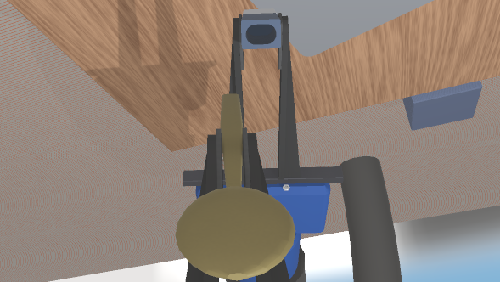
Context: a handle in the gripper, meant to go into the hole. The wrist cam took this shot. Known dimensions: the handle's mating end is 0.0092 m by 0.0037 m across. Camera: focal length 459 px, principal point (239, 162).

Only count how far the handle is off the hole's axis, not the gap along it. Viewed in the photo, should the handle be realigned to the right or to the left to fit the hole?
Right
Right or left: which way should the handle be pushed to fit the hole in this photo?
It should be pushed to the right.
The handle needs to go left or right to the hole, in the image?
Right
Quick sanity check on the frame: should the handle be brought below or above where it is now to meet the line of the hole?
Above
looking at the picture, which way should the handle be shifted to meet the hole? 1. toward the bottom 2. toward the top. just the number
2
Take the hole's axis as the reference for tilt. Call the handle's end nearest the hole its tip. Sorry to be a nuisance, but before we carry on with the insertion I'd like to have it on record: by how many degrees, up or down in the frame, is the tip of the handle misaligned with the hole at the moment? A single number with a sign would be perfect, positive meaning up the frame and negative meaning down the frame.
-2°
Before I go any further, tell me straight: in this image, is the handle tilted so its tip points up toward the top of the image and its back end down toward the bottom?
No
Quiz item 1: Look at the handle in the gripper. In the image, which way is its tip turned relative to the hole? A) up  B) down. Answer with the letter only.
B
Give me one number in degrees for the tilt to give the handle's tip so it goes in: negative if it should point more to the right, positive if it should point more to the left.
-3°
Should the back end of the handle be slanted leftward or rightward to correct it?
It should be slanted leftward.
